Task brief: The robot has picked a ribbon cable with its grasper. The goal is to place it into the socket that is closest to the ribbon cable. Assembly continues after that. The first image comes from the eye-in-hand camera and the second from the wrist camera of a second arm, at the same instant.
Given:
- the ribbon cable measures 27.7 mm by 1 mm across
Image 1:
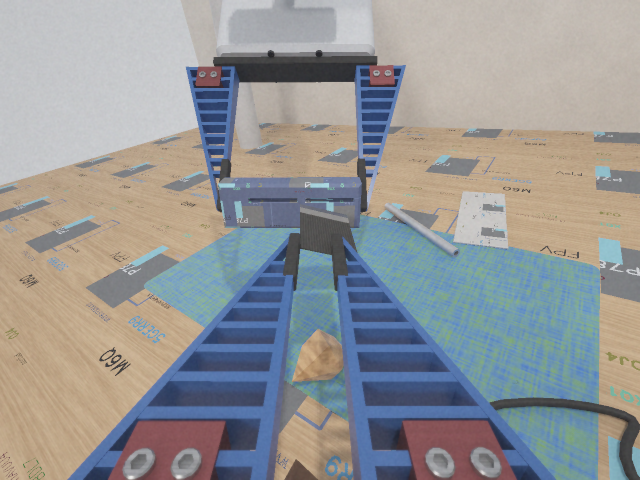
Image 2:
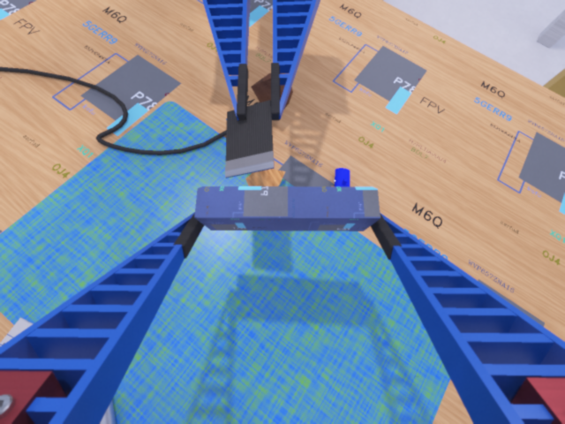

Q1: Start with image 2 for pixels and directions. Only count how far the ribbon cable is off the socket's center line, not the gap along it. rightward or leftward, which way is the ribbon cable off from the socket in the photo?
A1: rightward

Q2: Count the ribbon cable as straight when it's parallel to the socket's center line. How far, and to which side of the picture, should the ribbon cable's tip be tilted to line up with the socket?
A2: 3° to the left

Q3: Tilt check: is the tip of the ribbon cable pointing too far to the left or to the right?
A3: right

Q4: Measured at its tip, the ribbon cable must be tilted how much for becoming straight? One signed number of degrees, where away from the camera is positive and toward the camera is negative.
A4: +6°

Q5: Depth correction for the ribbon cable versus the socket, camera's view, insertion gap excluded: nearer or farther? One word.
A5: nearer

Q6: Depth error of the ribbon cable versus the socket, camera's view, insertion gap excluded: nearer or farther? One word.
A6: farther

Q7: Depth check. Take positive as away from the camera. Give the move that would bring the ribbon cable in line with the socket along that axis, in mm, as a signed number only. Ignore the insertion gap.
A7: -1
